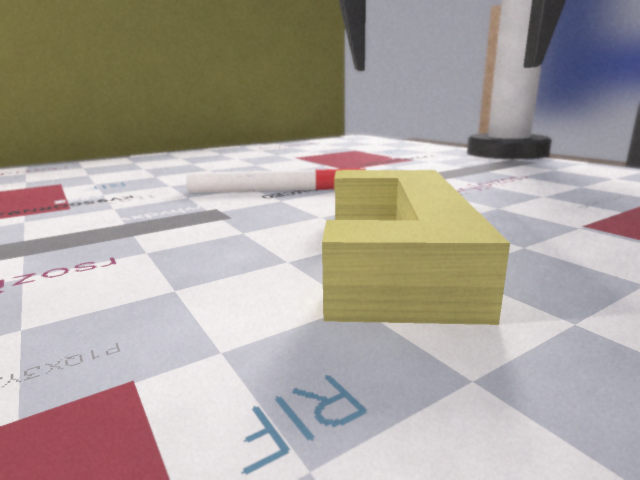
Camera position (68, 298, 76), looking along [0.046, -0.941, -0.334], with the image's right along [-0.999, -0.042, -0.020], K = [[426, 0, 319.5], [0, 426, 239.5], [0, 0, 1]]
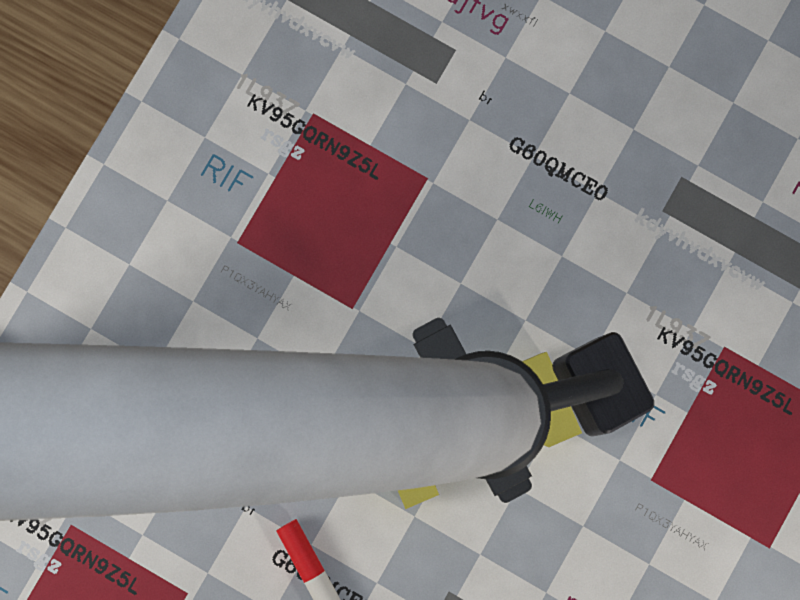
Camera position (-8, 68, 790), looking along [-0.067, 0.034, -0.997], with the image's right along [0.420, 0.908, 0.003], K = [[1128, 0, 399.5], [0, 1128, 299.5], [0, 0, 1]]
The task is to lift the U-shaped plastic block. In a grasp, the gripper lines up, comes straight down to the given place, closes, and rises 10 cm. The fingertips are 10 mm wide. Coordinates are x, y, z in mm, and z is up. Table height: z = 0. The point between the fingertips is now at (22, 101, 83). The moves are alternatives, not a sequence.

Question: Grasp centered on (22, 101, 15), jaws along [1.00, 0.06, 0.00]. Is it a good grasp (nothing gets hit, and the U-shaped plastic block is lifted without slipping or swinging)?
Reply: Yes.

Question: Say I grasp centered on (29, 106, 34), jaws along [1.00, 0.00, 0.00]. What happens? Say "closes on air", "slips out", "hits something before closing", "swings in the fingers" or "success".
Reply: closes on air

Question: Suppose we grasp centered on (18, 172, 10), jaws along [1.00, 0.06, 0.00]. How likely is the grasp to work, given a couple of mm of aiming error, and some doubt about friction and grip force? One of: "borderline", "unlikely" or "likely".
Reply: unlikely

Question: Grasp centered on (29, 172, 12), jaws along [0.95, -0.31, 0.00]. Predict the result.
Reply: A finger hits the U-shaped plastic block on the way in.

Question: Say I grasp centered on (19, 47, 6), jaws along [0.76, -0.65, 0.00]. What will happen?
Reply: It slips out as the fingers close.

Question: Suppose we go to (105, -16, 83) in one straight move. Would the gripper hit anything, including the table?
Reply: No.

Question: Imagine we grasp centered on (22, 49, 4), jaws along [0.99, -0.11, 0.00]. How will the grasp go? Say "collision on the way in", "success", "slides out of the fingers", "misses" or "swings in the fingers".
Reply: collision on the way in

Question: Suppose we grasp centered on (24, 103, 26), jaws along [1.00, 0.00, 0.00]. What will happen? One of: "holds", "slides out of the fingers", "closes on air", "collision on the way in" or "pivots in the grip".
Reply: holds

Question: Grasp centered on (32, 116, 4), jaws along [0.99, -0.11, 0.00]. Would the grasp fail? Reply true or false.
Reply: false

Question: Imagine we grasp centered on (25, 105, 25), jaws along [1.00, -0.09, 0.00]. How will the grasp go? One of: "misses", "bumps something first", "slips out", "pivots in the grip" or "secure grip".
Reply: secure grip

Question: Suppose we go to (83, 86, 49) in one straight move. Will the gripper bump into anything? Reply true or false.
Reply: false

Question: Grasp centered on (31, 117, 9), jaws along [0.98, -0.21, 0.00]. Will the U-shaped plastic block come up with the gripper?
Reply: Yes
